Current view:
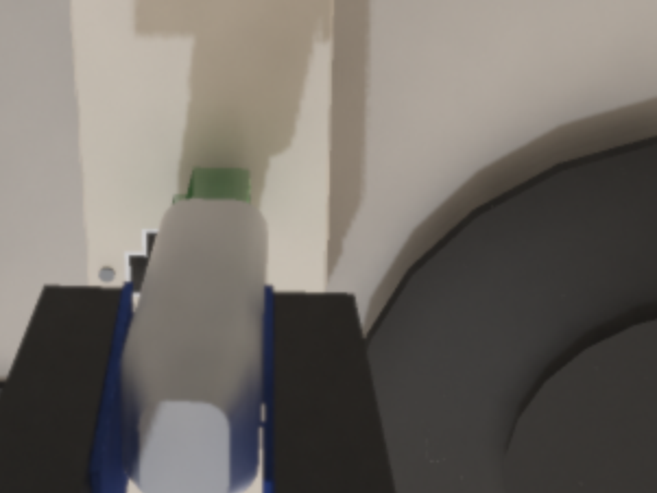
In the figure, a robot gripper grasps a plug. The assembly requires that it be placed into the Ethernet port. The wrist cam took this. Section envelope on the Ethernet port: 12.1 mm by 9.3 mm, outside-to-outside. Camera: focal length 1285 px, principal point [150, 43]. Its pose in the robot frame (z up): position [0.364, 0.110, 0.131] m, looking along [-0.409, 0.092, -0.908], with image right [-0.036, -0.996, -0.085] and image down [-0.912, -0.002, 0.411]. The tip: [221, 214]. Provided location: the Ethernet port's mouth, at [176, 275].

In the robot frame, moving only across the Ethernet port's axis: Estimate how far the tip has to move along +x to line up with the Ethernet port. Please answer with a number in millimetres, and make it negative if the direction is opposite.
-10

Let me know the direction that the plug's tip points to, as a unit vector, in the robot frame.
[-0.20, -0.02, -0.98]

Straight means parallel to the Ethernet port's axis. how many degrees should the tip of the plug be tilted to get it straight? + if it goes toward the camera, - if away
+11°

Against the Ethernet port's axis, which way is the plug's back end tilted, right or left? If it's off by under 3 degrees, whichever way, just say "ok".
ok

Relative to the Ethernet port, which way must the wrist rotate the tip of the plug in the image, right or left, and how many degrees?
Left, 2 degrees

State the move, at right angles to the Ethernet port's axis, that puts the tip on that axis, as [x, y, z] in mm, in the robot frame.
[-10.0, 5.7, 0.0]

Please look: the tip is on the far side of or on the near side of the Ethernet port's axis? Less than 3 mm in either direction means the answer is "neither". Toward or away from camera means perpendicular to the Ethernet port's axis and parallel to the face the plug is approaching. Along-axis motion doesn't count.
near side
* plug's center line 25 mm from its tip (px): [207, 303]
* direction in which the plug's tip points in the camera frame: [0.11, -0.22, 0.97]
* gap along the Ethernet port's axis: 2 mm
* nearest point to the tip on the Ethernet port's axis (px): [175, 285]
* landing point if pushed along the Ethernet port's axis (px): [222, 204]
